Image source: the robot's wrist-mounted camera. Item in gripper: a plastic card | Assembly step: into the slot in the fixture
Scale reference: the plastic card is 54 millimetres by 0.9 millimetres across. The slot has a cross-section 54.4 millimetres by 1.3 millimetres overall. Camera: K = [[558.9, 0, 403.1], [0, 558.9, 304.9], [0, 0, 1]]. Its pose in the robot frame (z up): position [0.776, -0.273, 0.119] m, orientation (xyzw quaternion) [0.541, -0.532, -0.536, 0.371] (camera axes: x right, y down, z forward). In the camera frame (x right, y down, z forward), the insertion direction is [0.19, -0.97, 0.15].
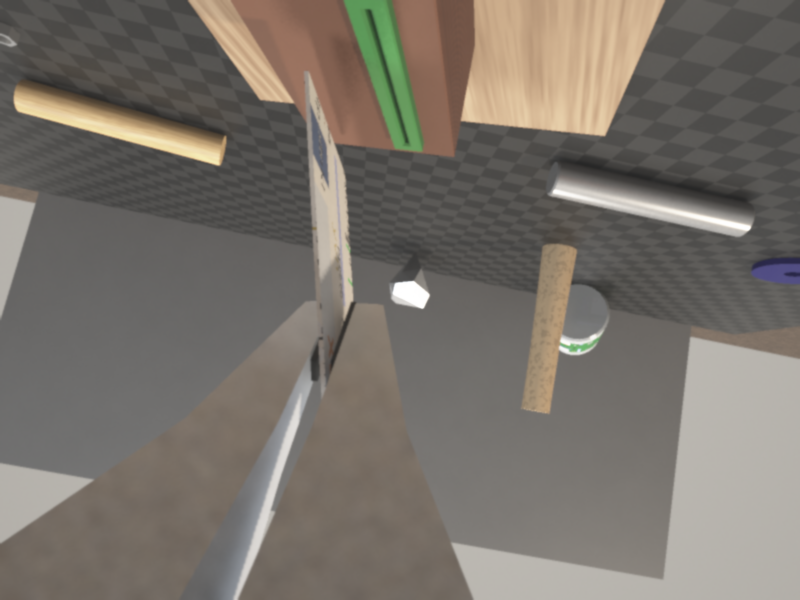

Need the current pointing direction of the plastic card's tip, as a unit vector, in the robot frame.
[0.02, 0.26, -0.96]

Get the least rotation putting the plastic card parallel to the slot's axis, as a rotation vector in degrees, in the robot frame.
[-15, 1, 0]

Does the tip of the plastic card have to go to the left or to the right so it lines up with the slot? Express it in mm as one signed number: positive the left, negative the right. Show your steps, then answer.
Tip at [328, 131], slot at [390, 91]
Gap along the axis ≈ 7.0 mm
Pushed straight in, it lands at [334, 106]
Its miss has a component of 52.4 px to the left
Scale that way ≈ 4.16 px/mm
Offset = 52.4 / 4.16 = 12.6 mm
Final answer: -12.6

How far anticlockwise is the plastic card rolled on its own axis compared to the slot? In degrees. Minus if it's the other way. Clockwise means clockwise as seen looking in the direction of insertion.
-6

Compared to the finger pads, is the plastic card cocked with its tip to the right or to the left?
Left

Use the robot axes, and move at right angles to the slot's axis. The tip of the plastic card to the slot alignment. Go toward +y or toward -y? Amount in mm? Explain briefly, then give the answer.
Move to the right ≈ 12.6 mm, along [-0.32, -0.95, 0.00]
Move away from the viewer ≈ -14.4 mm, along [-0.95, 0.32, 0.00]
y: 12.6 × -0.95 + -14.4 × 0.32 = -16.6 mm
Final answer: 16.6 mm -y

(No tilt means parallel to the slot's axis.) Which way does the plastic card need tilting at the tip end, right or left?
Right

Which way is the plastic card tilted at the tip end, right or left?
Left

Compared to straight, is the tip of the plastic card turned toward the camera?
No

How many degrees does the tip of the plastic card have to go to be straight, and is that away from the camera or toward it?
4°, toward the camera

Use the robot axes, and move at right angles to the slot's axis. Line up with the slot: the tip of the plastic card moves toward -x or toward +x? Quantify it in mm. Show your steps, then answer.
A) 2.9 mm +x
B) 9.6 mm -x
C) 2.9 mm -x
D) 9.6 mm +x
Move to the right ≈ 12.6 mm, along [-0.32, -0.95, 0.00]
Move away from the viewer ≈ -14.4 mm, along [-0.95, 0.32, 0.00]
x: 12.6 × -0.32 + -14.4 × -0.95 = 9.6 mm
Final answer: D

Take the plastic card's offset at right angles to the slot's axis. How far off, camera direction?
14.4 mm too far from the camera.

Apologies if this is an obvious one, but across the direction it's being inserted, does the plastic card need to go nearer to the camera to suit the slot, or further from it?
nearer
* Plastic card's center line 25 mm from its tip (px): [334, 226]
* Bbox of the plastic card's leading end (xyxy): [305, 73, 344, 172]
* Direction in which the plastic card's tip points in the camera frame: [-0.08, -0.98, 0.17]
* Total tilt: 15 degrees
